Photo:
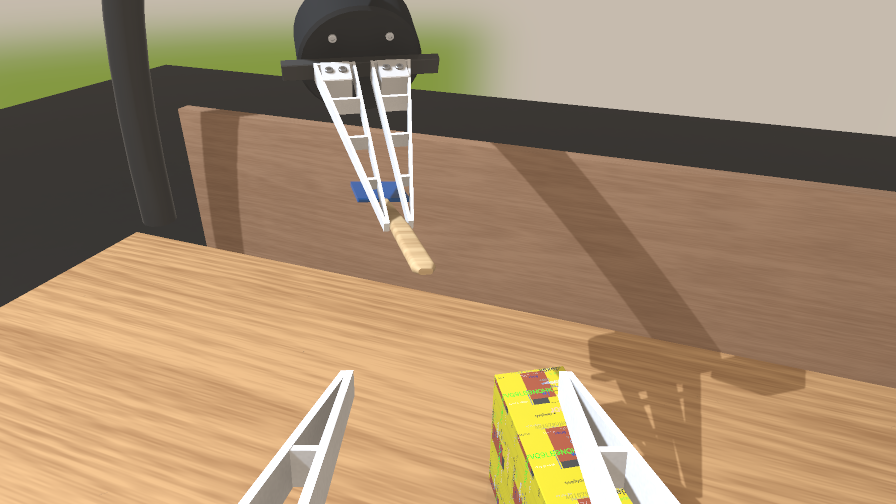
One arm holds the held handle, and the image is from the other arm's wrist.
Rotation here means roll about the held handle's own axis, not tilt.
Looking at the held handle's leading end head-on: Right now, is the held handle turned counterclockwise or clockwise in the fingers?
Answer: clockwise
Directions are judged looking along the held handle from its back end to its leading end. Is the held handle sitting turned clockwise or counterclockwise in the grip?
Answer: counterclockwise
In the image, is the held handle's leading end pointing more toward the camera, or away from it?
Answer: toward
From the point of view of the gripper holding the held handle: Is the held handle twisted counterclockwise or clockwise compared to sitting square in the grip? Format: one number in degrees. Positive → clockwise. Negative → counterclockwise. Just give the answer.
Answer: -5
